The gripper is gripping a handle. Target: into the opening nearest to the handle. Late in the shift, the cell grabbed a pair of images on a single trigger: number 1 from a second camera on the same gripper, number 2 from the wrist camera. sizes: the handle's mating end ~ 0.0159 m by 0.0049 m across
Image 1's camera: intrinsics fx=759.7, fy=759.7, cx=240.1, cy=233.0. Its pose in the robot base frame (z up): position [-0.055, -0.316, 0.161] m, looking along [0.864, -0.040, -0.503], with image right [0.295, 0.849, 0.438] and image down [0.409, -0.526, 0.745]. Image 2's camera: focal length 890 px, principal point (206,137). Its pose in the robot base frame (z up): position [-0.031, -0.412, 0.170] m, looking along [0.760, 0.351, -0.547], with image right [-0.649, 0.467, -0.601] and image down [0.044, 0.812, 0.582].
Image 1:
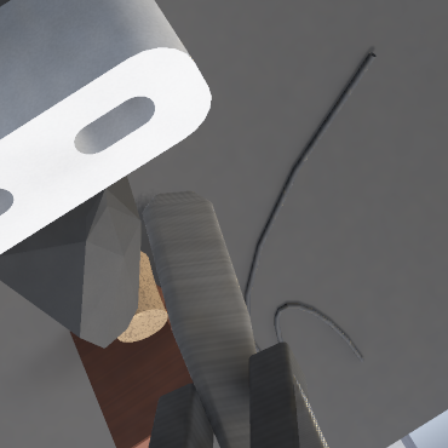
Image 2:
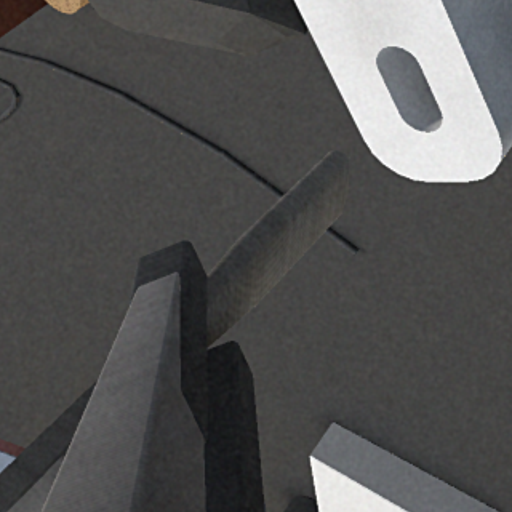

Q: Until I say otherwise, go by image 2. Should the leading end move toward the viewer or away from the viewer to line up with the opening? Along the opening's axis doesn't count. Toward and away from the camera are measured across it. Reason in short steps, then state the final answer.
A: Image 2: leading end at (344,174), opening at (409,90)
Image 1: leading end at (173,196), opening at (115,125)
Let g be the gap along the axis, d the offset away from image 2's camera, and s the offset to the right in image 2
s ≈ 1.1 mm
In image 2 it looks 20.7 mm out along the axis: 0.72 g + 0.7 d = 20.7
In image 1 it looks 4.3 mm across the axis (right is positive): 0.67 d + 0.74 s = 4.3
Solving: g = 23.7 mm, d = 5.2 mm
So: toward
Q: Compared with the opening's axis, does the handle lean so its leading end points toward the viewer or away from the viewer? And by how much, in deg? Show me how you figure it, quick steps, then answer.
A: If it were straight, the handle would be seen about 53° from end-on
It's seen about 42° from end-on
Its tail end leans 53 - 42 = 11° toward the viewer, so its leading end points away from the viewer
So: 11 degrees away
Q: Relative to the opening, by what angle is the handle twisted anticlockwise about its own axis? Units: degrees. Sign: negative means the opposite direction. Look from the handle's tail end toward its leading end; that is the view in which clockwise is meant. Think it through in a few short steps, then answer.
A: Across its leading end, its midline runs from (337,172) to (350,177)
Matched to the opening, that would run from (338,175) to (350,174)
So it's rolled about 30° clockwise
So: -30
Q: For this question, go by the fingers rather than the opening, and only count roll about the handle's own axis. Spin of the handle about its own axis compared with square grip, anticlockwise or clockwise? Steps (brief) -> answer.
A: Across its leading end, its midline runs from (337,172) to (350,177)
Square in the fingers, that would run from (338,175) to (350,174)
So it's rolled about 31° clockwise
So: clockwise
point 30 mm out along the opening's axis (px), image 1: (163,218)
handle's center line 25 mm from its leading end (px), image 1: (199,284)
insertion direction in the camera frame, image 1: [-0.44, -0.75, 0.50]
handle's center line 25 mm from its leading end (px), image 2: (278,241)
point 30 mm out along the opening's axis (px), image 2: (333,178)
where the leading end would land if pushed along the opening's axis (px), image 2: (402,106)
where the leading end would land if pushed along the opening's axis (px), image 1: (134,125)
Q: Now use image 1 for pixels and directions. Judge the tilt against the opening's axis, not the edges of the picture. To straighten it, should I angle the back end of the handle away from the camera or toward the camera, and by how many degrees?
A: Away from the camera, 6 degrees
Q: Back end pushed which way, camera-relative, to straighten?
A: Away from the camera.
